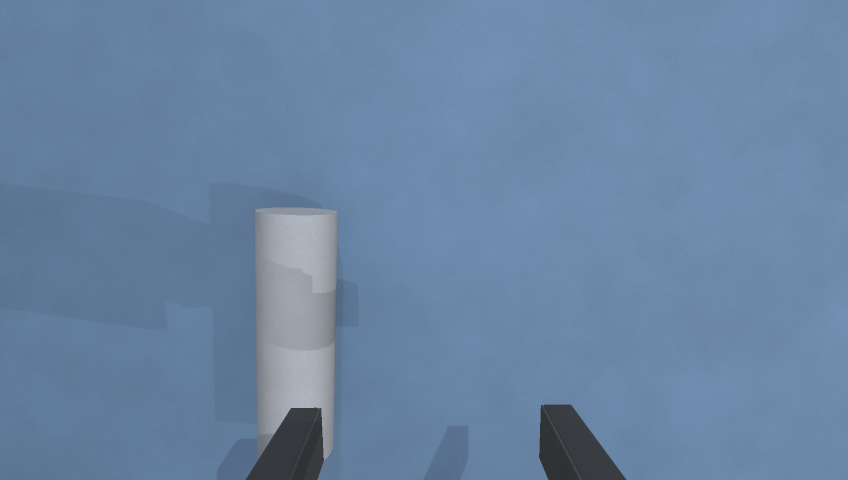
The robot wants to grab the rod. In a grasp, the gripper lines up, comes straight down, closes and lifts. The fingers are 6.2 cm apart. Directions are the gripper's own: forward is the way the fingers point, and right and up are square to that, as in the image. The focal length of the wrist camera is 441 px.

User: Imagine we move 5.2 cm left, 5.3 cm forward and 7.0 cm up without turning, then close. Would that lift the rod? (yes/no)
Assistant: no
